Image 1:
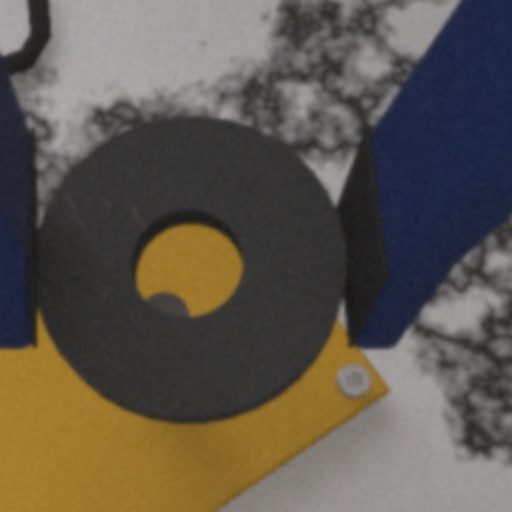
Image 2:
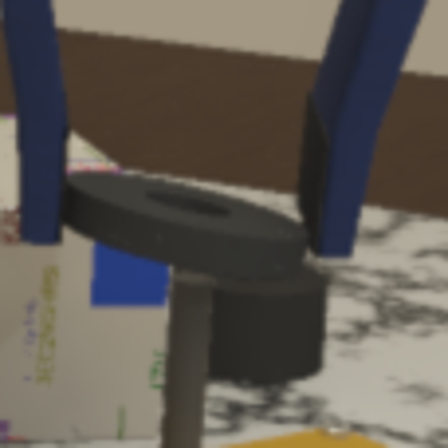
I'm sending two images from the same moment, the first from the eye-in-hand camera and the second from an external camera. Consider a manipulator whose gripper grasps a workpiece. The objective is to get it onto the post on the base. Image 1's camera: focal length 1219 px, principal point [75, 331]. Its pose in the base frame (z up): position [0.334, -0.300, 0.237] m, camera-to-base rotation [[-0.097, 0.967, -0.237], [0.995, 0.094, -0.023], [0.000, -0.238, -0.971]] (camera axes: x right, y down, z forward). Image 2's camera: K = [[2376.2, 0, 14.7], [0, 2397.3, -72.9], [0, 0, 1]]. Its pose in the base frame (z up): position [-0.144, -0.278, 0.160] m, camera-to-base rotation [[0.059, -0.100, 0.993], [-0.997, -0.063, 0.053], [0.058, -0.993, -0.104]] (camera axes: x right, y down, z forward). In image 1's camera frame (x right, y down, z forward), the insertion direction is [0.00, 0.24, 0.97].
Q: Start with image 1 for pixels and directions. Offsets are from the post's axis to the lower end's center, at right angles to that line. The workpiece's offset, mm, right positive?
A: 1.9 mm

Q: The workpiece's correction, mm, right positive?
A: -1.9 mm
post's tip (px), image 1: [164, 315]
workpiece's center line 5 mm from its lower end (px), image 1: [187, 267]

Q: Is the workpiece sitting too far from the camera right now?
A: Yes

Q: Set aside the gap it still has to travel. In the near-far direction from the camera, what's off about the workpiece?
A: It's too far from the camera.
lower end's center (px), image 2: [179, 244]
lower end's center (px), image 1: [189, 275]
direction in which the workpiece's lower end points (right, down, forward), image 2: [-0.21, 0.98, 0.06]
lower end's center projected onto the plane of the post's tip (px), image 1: [185, 288]

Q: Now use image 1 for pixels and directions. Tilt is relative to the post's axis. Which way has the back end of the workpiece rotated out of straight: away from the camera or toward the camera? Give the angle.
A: Toward the camera, 4°

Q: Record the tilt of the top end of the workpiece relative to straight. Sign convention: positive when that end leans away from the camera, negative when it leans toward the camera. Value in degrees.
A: -4°

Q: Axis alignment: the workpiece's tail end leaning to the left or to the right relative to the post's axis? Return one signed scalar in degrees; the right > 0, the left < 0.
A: -8

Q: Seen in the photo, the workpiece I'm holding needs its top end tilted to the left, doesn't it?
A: No
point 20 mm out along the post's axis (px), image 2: [199, 169]
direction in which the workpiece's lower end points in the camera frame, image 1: [0.15, 0.20, 0.97]
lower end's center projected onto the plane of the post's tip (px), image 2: [176, 283]
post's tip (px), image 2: [192, 277]
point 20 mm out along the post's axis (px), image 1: [174, 280]
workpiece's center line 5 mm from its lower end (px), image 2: [185, 217]

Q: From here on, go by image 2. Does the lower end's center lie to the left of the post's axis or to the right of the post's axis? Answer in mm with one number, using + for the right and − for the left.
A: -2.8
